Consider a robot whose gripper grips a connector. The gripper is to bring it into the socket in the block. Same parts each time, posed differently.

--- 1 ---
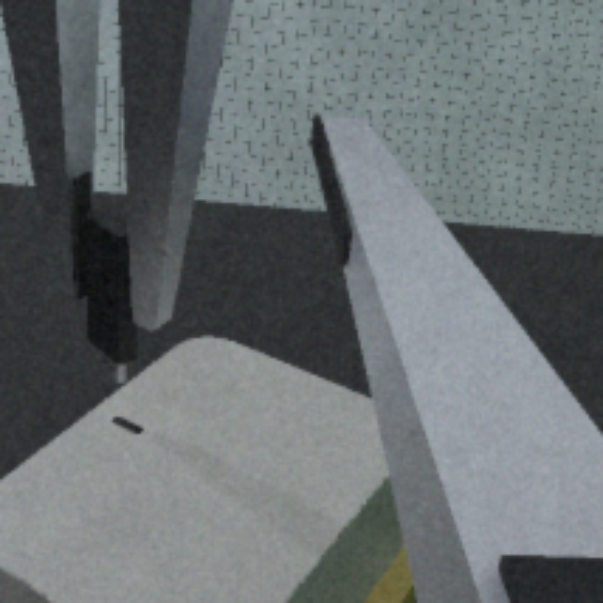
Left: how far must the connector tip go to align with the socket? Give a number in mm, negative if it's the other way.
-3.4

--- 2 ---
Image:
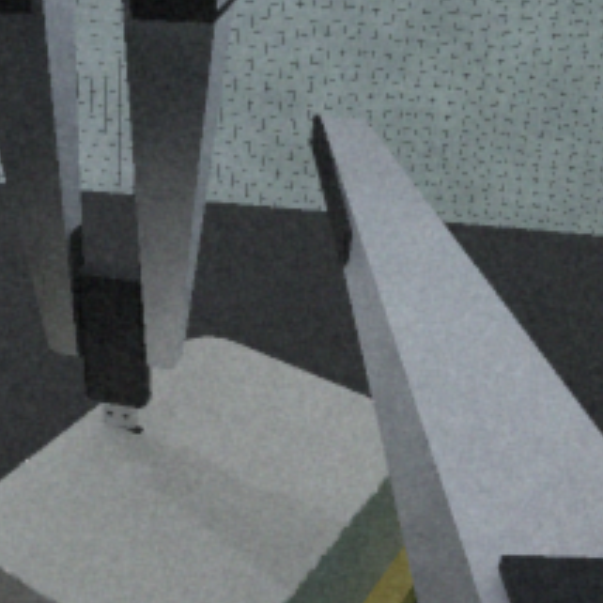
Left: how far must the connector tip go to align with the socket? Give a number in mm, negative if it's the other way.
-1.7

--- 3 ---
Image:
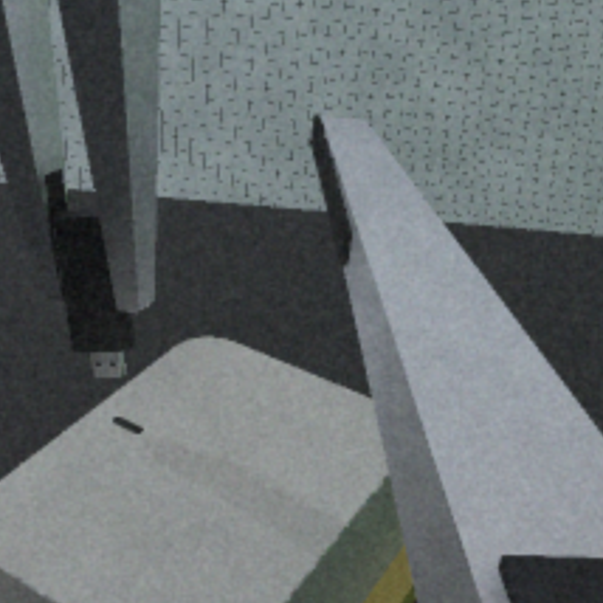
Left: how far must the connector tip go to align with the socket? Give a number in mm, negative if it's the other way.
-4.3
